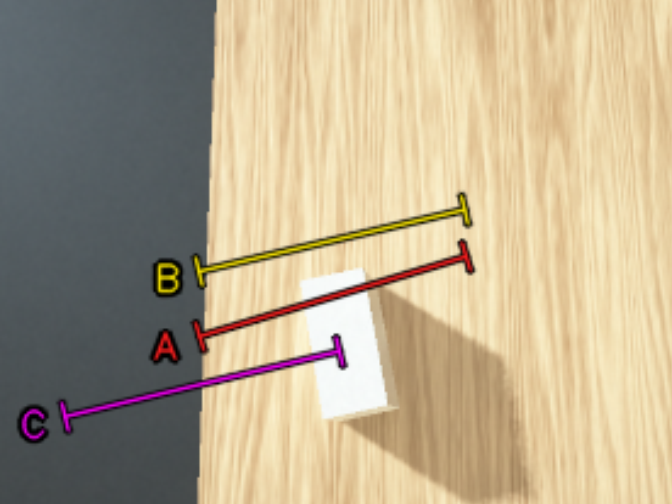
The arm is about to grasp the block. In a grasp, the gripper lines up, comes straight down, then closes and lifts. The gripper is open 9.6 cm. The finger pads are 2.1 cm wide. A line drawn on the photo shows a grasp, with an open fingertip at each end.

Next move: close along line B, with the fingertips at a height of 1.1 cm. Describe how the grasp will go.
The fingers miss it, and close on air.
